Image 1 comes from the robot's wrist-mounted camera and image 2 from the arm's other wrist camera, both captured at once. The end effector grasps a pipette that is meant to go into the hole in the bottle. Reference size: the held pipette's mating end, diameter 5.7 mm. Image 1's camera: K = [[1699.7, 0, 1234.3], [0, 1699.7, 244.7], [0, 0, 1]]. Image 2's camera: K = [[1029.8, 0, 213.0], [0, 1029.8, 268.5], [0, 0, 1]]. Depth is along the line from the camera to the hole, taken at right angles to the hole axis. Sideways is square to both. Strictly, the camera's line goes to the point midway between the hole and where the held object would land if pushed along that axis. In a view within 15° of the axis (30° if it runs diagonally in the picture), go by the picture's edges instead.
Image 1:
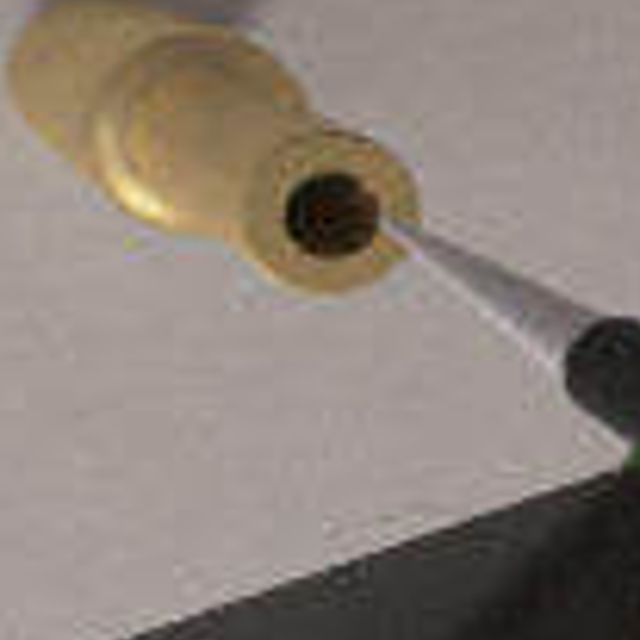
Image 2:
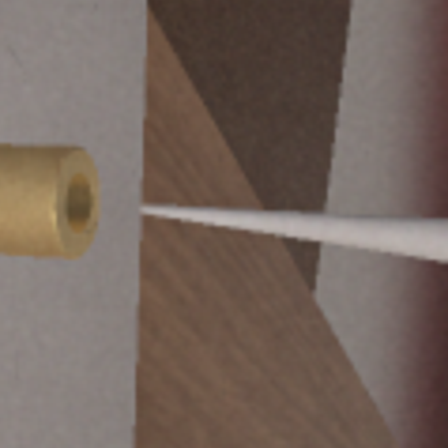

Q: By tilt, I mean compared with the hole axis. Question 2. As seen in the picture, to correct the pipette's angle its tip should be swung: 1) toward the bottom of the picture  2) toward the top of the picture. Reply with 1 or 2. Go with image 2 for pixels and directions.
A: 1

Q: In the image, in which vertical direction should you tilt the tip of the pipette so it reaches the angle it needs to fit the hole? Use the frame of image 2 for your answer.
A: Down

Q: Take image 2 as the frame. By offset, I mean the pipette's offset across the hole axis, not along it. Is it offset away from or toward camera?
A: Away

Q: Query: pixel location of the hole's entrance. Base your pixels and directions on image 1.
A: (333, 215)

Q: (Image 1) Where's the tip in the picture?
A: (384, 219)

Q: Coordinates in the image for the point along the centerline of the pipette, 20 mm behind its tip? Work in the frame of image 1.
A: (471, 275)

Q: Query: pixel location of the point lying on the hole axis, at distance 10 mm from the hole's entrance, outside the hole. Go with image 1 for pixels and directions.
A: (367, 236)

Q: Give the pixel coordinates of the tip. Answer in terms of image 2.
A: (142, 208)

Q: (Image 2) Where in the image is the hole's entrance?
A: (79, 203)

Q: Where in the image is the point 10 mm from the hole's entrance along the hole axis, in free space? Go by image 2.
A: (149, 206)

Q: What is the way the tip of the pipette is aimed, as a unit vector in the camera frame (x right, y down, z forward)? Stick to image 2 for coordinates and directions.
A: [-0.95, -0.11, 0.29]

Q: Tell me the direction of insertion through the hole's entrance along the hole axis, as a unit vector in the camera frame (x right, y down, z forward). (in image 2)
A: [-0.95, -0.06, 0.29]

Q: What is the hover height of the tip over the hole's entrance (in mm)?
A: 8.1

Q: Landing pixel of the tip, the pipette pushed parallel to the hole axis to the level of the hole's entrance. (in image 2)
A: (85, 206)

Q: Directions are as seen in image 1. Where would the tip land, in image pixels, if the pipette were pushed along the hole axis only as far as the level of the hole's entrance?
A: (356, 202)

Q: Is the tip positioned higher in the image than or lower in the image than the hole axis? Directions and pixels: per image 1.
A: Higher

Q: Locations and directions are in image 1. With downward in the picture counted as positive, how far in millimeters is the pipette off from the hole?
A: -2.0 mm
